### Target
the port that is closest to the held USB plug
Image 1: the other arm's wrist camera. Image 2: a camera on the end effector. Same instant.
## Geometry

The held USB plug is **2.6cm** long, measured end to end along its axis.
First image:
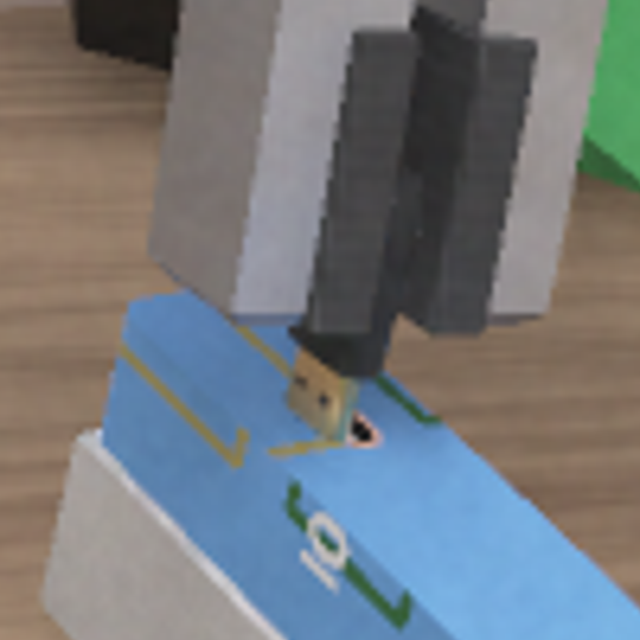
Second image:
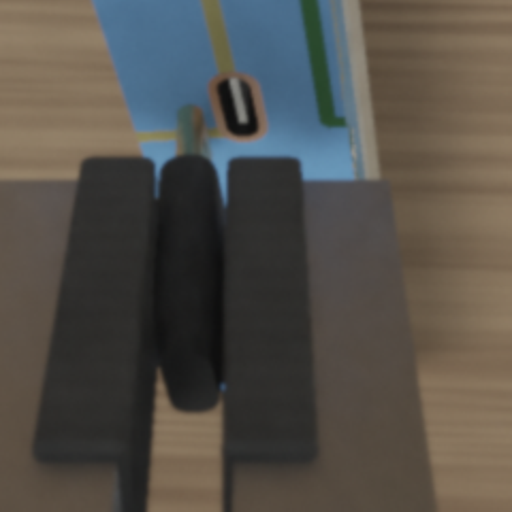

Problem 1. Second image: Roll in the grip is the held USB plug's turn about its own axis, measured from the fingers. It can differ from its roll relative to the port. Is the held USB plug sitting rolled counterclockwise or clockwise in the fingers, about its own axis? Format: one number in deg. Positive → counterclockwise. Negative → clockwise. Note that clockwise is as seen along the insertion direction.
7.3

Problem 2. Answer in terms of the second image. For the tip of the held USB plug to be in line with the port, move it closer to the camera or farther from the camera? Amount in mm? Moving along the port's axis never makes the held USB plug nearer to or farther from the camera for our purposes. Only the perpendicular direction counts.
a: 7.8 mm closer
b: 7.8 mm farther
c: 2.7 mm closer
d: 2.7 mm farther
c

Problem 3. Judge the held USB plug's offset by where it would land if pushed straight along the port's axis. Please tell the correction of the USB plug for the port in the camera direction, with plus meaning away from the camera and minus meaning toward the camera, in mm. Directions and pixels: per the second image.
-2.7 mm

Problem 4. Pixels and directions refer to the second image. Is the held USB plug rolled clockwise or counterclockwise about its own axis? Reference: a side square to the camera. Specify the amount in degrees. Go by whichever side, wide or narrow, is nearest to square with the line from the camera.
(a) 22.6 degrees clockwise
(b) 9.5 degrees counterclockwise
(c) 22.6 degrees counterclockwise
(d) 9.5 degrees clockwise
b

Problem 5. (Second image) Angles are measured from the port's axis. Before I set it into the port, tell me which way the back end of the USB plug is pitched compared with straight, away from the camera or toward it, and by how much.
Toward the camera by 5.3°

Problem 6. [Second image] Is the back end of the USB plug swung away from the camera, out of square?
No
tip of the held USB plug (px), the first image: (314, 422)
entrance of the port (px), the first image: (337, 415)
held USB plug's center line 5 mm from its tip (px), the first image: (327, 373)
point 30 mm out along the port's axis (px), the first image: (416, 131)
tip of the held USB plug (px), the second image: (194, 132)
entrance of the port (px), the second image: (238, 107)
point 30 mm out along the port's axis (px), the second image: (220, 425)
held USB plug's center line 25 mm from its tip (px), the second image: (190, 374)
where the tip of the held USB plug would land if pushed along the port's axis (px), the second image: (195, 122)
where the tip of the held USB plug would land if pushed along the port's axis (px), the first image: (311, 433)

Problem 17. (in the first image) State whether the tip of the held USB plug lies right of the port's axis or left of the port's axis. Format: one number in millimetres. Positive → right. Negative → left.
-1.9

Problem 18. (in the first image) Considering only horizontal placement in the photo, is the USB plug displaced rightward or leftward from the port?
It's displaced leftward.
